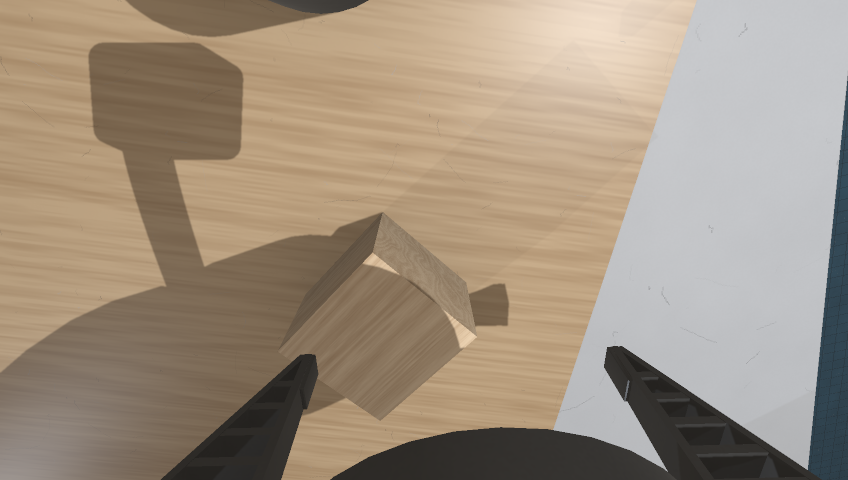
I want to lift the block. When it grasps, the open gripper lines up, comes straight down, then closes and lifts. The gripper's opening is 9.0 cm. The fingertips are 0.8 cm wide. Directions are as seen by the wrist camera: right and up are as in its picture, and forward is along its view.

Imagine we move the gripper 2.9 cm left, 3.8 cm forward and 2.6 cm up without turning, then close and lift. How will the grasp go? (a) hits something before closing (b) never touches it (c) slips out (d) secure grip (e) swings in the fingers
c

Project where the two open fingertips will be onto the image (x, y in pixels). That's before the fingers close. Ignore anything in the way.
(268, 273) and (493, 267)

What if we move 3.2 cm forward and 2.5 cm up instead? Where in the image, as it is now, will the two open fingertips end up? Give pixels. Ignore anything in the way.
(337, 275) and (570, 268)

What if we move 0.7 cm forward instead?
(322, 358) and (596, 351)

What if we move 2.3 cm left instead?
(242, 364) and (530, 356)

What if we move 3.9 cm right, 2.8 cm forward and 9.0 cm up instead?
(438, 104) and (677, 97)
